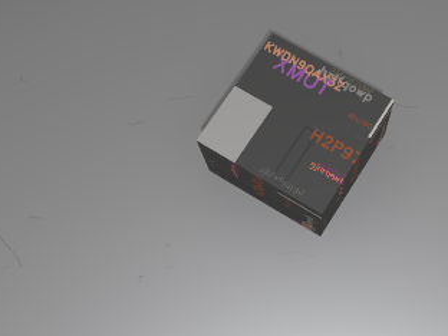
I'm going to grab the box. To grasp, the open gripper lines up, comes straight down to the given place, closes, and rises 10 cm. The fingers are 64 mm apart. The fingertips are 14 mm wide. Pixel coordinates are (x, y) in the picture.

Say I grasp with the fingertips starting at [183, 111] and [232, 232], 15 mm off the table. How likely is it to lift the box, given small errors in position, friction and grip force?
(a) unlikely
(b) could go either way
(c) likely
a
